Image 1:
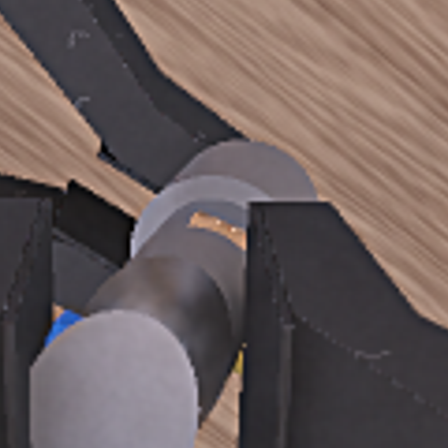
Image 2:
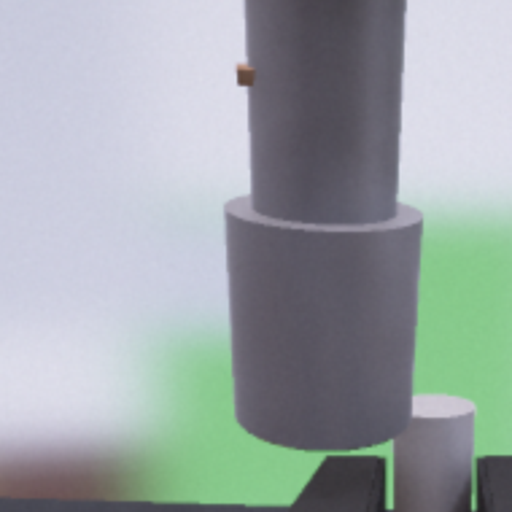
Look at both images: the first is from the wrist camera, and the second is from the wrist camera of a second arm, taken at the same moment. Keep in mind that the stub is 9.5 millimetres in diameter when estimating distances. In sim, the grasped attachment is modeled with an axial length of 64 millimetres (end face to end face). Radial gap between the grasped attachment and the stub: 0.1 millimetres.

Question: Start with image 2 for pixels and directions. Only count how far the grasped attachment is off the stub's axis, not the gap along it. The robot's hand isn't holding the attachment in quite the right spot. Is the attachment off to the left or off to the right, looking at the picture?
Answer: It's off to the left.
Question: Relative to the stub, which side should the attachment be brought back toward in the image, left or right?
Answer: Right
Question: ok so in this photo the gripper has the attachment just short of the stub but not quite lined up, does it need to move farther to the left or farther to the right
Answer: farther to the right
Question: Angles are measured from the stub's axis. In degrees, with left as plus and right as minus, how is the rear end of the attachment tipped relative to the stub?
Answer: -3°
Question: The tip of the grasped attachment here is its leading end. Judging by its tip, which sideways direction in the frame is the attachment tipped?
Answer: Left
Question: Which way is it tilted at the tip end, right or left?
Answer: left
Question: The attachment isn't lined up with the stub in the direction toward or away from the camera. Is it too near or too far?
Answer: Too near
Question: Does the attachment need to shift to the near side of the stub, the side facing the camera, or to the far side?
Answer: far
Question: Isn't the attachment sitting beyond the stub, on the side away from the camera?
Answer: No
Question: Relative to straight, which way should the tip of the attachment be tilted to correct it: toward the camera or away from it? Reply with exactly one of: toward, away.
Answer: toward
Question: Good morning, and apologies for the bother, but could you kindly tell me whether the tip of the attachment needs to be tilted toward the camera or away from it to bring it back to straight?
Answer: Toward
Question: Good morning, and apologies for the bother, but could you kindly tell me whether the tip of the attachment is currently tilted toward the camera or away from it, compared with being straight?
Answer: Away
